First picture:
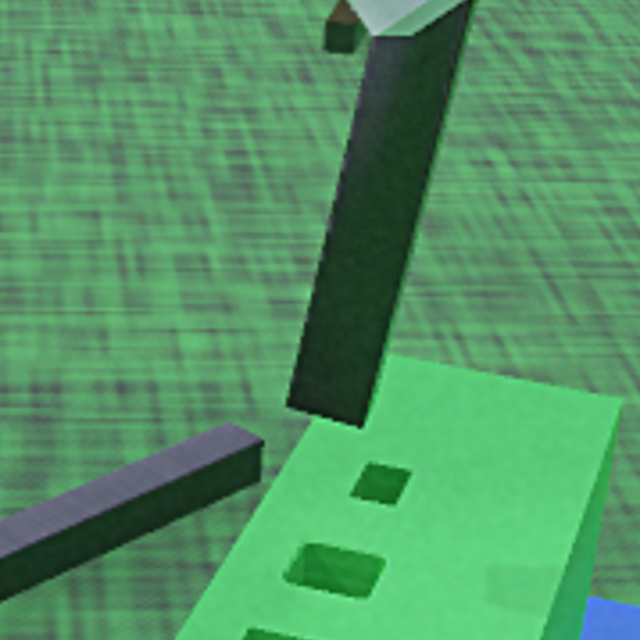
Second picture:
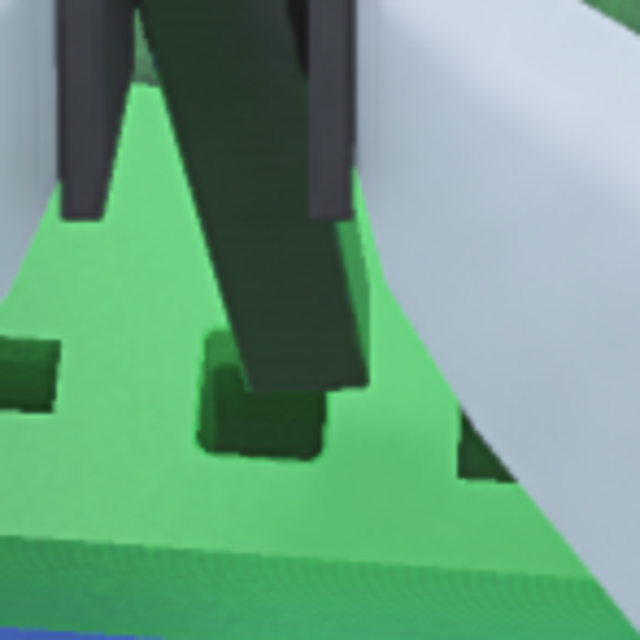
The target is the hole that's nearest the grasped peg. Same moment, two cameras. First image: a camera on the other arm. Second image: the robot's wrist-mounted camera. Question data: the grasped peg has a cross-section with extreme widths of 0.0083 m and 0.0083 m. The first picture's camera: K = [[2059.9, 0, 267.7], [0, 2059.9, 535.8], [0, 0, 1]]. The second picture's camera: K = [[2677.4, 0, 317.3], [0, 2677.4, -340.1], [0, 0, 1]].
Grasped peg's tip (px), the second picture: [308, 332]
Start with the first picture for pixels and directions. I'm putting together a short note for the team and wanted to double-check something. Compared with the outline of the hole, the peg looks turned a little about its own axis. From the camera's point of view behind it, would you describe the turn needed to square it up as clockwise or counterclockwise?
Clockwise
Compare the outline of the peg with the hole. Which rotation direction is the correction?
Clockwise
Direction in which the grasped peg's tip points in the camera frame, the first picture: [-0.21, 0.87, 0.45]
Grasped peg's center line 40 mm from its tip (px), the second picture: [239, 40]
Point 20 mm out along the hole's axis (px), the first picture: [352, 405]
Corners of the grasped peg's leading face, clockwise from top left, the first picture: [299, 378], [376, 400], [363, 429], [283, 407]
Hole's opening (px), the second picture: [263, 392]
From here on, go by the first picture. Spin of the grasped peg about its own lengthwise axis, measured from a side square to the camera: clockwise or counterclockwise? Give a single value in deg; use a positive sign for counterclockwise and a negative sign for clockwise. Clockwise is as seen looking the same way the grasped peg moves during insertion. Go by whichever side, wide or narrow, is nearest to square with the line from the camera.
-5
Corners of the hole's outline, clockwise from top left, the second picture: [206, 325], [331, 333], [322, 460], [194, 451]
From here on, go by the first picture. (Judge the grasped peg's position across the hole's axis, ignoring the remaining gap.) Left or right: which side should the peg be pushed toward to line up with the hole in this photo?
right
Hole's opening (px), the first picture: [336, 567]
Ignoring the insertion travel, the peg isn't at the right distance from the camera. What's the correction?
Move it farther from the camera.
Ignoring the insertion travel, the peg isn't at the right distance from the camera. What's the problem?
It's too close to the camera.
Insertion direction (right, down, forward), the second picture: [0.00, 0.50, 0.86]
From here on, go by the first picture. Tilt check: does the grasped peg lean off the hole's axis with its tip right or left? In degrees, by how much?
Left, 8 degrees
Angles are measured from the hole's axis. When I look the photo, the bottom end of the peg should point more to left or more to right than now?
right
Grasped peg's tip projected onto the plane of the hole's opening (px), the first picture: [314, 580]
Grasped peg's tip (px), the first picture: [330, 403]
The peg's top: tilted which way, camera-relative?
Away from the camera.
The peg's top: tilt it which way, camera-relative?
Toward the camera.
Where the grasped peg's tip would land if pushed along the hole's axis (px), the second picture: [308, 415]
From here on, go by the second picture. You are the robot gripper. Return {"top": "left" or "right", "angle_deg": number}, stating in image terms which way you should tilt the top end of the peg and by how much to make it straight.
{"top": "right", "angle_deg": 5}
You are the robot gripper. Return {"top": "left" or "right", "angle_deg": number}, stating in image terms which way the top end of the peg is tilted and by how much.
{"top": "left", "angle_deg": 5}
